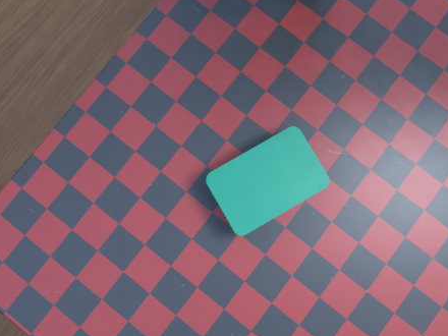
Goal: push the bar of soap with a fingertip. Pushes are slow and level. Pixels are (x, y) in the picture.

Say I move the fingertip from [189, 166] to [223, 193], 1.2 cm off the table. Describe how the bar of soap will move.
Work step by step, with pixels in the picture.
In the picture, it goes mostly right.
The center of mass is at [265, 180].
The push's line passes below the center of mass.
Pushing right, below the center of mass, turns it counterclockwise.
Answer: It slides, and turns counterclockwise by about 20° (seen from above).
